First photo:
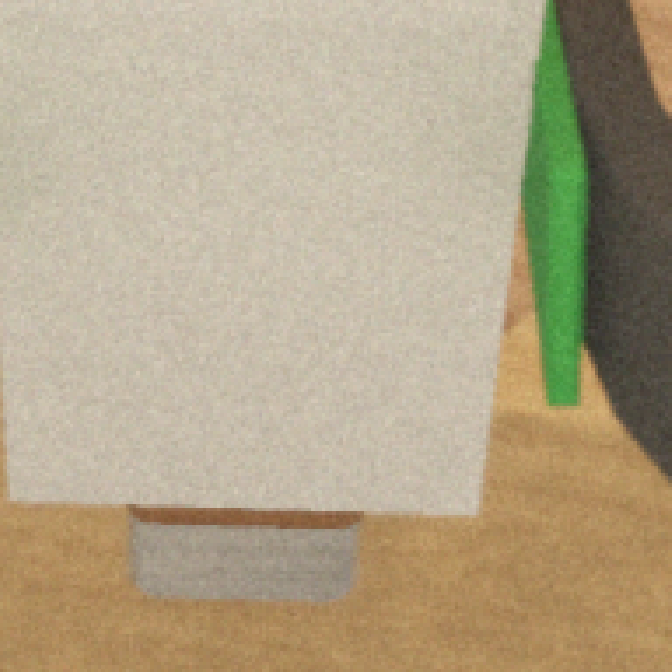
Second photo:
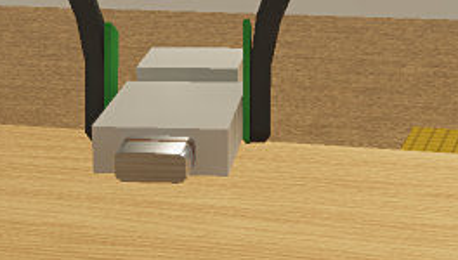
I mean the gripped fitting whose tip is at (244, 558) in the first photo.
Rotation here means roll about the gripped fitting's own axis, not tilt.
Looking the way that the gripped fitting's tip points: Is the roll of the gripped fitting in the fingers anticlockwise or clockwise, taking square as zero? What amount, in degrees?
Anticlockwise, 1 degree
